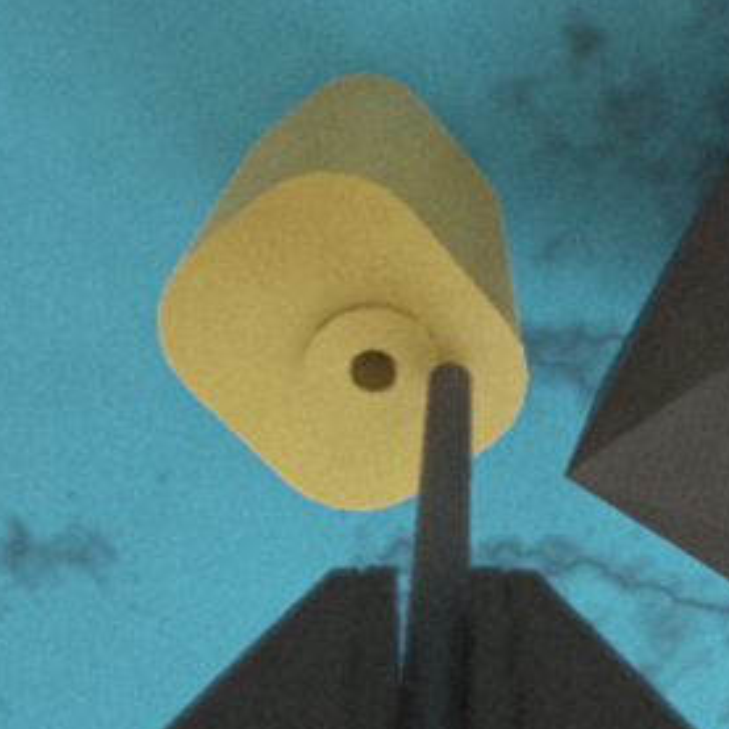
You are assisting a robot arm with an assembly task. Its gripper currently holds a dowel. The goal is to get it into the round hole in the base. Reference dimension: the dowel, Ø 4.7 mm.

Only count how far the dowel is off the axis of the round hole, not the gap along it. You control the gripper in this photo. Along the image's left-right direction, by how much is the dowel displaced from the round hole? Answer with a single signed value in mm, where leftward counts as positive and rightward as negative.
-8.1 mm
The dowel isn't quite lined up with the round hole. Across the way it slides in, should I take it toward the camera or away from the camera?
toward
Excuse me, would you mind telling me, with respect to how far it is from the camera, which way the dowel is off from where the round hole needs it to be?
Too far from the camera
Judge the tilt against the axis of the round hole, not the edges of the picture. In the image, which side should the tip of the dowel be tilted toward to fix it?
Left
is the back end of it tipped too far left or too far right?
left
